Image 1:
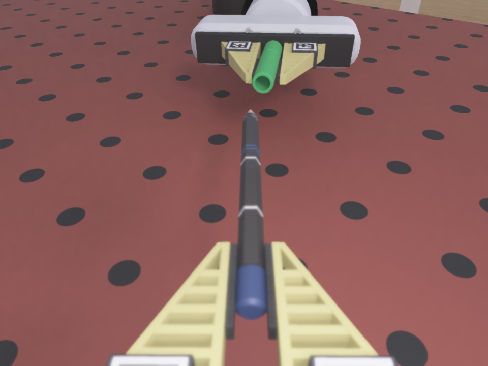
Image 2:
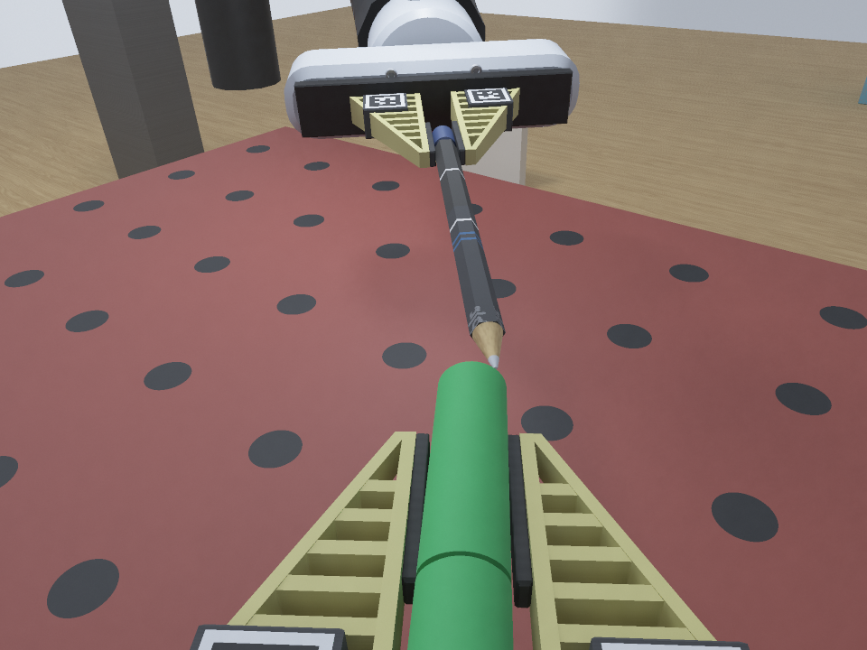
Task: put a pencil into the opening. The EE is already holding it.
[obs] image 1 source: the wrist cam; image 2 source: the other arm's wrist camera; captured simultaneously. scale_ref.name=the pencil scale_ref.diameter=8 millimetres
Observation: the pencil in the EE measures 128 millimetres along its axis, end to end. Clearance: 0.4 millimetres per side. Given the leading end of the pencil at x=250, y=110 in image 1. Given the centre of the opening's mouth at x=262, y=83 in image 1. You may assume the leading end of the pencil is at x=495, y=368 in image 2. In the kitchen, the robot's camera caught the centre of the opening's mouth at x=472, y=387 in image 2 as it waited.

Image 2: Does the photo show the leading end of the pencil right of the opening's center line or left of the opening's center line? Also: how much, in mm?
right, 4.4 mm
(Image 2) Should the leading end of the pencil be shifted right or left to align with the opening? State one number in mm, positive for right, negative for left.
-4.4
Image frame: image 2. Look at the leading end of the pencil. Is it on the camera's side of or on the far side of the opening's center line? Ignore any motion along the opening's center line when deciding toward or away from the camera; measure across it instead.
far side
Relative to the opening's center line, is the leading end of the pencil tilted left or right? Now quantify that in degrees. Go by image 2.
right, 9 degrees
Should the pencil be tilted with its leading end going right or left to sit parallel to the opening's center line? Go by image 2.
left
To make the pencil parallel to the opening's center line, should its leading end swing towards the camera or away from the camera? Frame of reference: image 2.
towards
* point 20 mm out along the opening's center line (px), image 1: x=257, y=98
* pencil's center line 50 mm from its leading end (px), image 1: x=250, y=155
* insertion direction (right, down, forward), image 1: [0.16, -0.61, 0.77]
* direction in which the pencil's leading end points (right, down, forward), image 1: [0.01, -0.56, 0.83]
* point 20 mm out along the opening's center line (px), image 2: x=474, y=325
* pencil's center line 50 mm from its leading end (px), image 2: x=467, y=244
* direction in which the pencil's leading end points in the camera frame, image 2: [0.08, 0.61, -0.79]
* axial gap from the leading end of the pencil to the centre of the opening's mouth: 16.8 mm
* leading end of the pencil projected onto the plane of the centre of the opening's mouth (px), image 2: x=495, y=423
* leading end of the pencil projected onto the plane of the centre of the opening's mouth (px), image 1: x=254, y=97
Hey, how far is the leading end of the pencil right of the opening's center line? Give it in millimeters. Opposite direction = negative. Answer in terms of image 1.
-1.8
